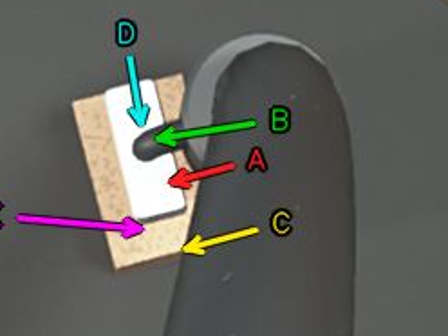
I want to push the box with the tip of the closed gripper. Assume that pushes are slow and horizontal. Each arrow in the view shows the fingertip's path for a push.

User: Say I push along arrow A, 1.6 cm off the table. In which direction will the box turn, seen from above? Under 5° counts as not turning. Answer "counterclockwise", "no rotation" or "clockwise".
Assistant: no rotation
